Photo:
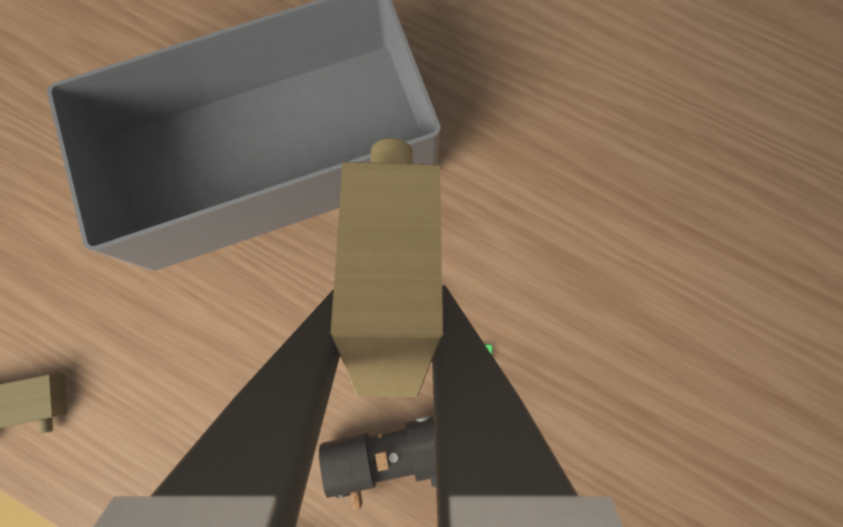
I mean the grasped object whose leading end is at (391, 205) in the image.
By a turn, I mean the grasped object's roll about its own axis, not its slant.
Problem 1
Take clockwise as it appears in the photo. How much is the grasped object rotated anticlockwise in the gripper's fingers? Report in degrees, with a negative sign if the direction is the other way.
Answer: -3.5
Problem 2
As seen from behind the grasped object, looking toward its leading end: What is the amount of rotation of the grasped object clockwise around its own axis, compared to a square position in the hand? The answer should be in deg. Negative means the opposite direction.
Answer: +3.5
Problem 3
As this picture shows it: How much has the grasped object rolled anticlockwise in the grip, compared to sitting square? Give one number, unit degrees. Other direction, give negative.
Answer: -3.5
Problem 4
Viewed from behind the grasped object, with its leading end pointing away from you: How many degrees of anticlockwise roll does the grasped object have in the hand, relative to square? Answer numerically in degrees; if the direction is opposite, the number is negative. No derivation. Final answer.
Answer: -3.5
